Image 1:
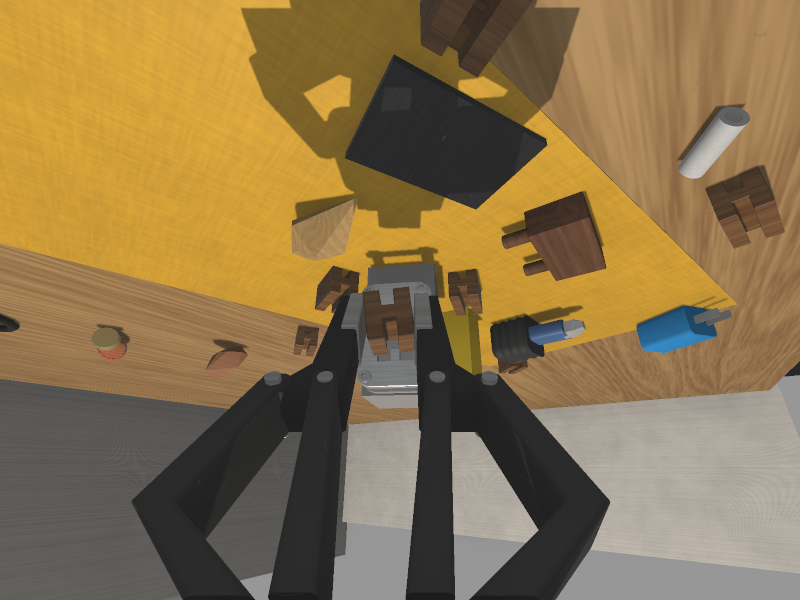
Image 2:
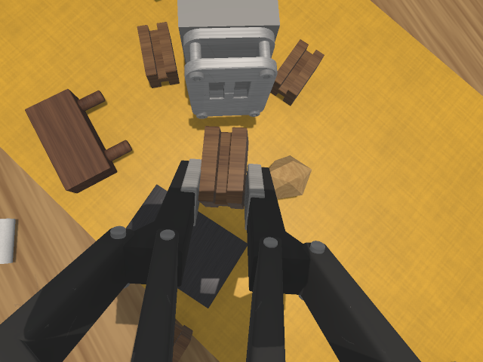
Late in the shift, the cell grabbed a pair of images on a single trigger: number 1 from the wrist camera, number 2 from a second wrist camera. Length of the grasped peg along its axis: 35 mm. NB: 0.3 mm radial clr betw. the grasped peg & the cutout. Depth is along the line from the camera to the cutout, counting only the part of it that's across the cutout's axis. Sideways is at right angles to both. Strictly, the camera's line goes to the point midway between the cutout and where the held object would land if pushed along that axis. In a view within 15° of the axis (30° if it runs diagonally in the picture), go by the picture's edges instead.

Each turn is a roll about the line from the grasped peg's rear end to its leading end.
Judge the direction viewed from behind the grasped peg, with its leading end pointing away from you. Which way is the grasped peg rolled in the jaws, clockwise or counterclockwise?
Counterclockwise

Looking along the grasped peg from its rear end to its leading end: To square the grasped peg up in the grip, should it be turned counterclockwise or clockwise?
Clockwise

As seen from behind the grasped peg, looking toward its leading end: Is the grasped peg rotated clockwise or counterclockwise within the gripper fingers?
Counterclockwise

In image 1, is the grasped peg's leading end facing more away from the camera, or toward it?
Away
